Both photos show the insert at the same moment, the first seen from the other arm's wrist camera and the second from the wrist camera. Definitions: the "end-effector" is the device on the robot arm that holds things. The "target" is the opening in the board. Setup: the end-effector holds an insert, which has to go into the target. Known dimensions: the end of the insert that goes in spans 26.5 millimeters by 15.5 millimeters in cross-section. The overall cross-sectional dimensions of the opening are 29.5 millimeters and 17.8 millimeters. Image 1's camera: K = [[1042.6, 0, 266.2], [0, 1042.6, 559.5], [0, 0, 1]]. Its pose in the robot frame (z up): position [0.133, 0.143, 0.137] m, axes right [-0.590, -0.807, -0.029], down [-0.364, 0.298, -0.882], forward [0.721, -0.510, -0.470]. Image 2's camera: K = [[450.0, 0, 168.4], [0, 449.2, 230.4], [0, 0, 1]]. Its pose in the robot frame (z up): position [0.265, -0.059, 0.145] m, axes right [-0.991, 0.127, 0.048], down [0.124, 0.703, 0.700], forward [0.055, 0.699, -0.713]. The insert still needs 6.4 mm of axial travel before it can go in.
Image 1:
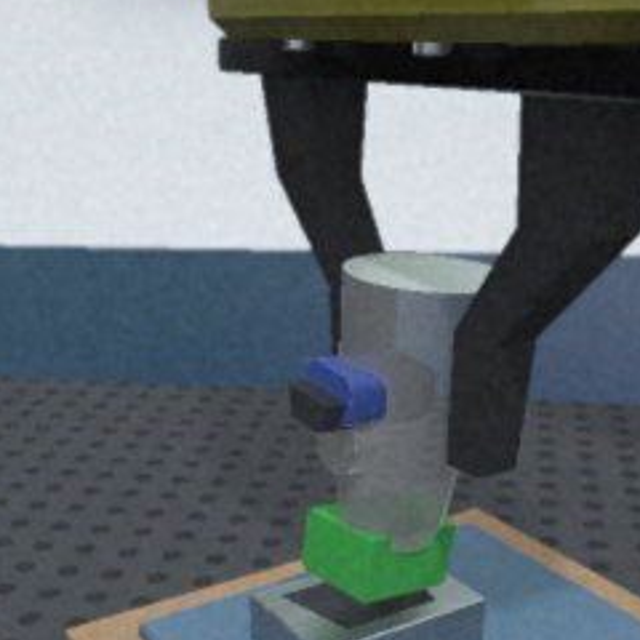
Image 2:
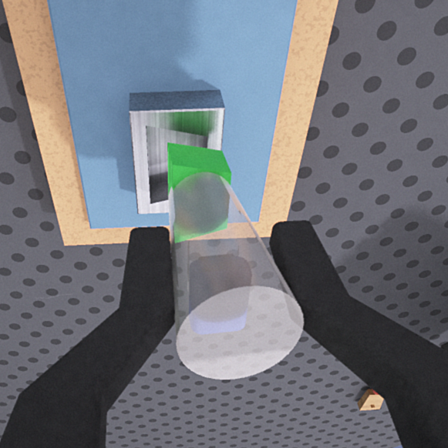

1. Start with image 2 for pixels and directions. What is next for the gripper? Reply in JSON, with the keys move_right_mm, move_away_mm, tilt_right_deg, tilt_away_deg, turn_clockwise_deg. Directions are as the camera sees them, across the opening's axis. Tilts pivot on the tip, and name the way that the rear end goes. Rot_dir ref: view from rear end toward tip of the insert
{"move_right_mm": -4.5, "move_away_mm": -0.4, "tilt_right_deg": -4, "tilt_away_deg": 4, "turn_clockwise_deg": 0}
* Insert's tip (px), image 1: (381, 575)
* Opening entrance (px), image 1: (366, 595)
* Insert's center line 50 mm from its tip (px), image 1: (420, 318)
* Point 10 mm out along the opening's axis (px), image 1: (367, 550)
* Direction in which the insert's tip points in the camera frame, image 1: [-0.08, 0.87, 0.48]
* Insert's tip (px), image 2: (193, 178)
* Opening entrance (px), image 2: (177, 166)
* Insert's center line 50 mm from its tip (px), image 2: (231, 307)
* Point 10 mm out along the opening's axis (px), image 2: (179, 187)
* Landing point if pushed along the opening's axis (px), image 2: (192, 165)
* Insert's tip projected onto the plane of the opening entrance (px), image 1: (380, 604)
